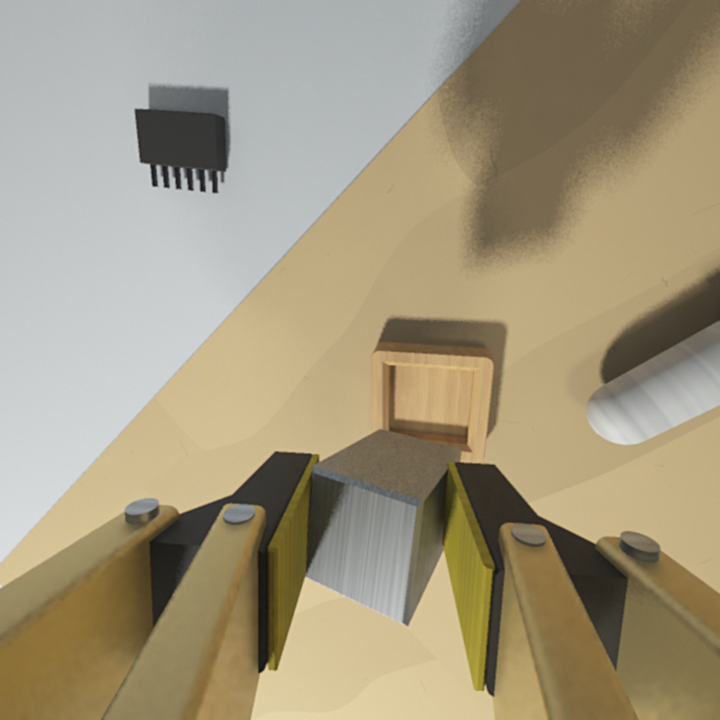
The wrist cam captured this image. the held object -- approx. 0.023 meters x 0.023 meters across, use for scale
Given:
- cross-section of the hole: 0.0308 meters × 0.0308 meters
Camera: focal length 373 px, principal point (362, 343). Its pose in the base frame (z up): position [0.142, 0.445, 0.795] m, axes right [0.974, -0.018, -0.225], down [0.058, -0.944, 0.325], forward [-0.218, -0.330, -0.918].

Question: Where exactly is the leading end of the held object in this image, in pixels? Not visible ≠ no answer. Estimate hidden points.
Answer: (414, 478)
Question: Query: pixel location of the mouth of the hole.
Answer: (428, 407)
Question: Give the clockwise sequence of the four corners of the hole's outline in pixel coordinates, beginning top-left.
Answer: (387, 366), (474, 372), (467, 447), (387, 438)
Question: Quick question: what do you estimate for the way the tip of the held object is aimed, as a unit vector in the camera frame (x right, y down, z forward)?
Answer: [0.43, -0.01, 0.90]
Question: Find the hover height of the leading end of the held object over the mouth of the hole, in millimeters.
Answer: 41
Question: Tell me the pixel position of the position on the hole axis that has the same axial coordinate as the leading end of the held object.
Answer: (418, 480)
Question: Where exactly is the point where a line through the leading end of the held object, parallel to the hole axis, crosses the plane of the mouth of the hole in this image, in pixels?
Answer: (425, 406)
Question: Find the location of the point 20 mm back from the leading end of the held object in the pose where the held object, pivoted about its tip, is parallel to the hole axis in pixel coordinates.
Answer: (406, 537)
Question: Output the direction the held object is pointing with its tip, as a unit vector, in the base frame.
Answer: [0.22, -0.30, -0.93]
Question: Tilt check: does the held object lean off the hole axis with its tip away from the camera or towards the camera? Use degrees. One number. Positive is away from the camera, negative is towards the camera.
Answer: 17
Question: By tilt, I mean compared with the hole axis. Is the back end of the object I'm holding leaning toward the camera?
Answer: Yes.
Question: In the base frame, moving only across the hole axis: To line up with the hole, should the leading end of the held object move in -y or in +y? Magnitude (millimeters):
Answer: 0 mm
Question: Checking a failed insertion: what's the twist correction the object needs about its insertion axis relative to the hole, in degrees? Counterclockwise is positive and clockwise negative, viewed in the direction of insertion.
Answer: 2°
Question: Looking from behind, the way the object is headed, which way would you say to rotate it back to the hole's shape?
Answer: Counterclockwise.
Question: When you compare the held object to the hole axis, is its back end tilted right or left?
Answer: Left
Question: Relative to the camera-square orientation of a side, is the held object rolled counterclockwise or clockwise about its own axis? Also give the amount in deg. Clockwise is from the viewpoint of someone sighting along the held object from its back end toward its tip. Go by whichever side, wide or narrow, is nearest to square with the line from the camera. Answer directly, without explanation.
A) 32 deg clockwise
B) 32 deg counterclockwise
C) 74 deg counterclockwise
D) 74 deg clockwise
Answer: B
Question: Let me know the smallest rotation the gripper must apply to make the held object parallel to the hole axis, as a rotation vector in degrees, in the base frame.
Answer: [18, 13, 0]
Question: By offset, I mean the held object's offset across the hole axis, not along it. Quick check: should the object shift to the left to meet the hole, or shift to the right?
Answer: It should shift to the right.
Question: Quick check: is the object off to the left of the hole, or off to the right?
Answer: It's off to the left.
